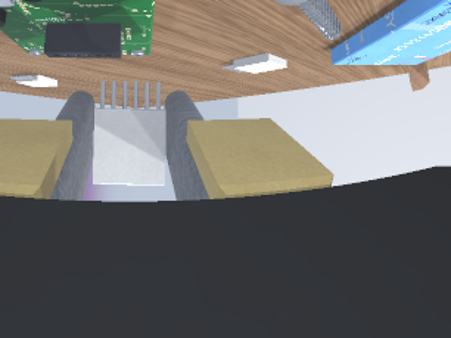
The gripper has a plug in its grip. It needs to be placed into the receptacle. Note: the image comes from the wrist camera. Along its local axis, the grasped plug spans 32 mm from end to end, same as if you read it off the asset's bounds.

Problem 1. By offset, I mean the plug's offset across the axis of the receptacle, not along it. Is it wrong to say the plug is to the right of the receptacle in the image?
No
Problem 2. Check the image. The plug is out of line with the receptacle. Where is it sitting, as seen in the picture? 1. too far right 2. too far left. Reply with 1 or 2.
1
